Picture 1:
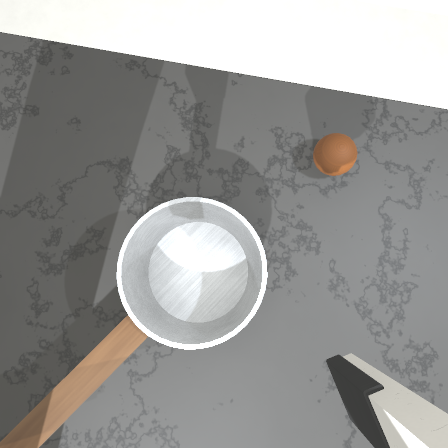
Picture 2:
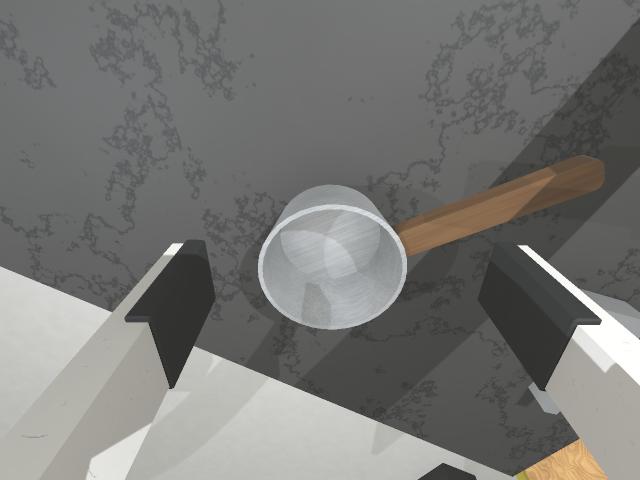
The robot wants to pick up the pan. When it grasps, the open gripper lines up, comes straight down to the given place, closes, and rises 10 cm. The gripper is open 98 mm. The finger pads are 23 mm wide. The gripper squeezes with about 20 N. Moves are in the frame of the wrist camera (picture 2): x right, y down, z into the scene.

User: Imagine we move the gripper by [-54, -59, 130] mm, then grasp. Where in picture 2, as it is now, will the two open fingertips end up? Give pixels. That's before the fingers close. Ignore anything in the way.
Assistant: [199, 177] and [326, 178]

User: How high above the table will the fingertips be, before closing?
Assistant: 25 mm

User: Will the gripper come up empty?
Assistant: Yes.

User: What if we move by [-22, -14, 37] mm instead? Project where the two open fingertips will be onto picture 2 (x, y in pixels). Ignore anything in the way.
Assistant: [191, 232] and [397, 233]

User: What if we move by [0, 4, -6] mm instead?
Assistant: [204, 283] and [494, 284]
